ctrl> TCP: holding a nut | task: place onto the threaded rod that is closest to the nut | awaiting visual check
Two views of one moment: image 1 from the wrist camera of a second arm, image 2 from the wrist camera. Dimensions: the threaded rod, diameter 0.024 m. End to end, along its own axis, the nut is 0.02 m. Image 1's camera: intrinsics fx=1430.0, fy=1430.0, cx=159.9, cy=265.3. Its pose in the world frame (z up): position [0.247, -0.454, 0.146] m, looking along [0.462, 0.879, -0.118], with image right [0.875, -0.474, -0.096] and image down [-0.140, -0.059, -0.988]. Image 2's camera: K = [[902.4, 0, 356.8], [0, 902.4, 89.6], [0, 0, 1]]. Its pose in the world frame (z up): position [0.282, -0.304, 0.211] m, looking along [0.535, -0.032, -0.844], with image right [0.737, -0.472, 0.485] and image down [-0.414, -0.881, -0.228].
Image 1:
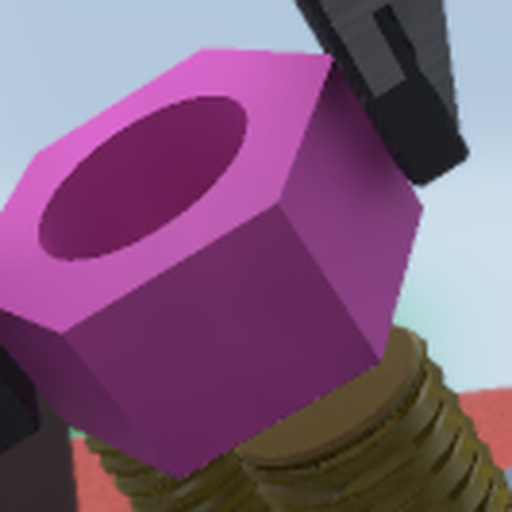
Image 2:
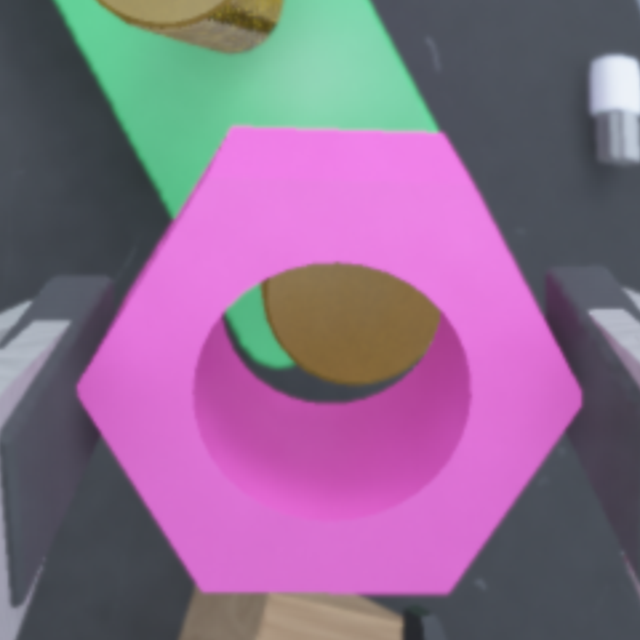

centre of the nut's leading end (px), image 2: [331, 301]
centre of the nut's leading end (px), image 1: [241, 318]
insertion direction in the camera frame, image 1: [0.52, 0.79, 0.33]
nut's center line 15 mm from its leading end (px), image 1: [168, 215]

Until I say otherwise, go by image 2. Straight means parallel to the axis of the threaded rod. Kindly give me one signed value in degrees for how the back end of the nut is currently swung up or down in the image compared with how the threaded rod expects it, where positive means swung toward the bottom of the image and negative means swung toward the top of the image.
+9°

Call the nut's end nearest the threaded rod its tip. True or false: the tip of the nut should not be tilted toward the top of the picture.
True
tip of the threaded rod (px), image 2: [357, 292]
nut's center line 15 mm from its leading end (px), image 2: [332, 365]
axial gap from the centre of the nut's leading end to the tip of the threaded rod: 10.9 mm
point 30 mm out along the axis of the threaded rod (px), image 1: [176, 159]

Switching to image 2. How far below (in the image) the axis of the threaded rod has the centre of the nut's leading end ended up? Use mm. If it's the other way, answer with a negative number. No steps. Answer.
-1.6
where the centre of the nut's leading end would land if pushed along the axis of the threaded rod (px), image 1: [292, 397]
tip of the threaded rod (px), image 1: [322, 387]
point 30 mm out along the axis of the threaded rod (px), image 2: [375, 371]
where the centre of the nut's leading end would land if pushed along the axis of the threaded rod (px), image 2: [329, 279]

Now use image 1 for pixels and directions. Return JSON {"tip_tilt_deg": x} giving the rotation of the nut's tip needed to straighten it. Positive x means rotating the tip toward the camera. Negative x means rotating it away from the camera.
{"tip_tilt_deg": 9}
